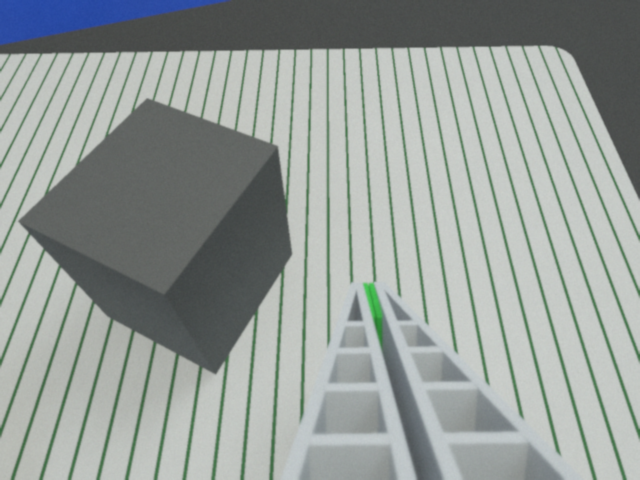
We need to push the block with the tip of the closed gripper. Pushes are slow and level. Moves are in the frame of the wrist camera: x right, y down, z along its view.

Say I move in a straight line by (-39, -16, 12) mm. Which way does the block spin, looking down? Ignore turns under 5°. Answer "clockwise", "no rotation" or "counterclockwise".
no rotation

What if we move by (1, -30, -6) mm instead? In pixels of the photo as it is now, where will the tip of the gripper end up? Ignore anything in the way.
(375, 188)
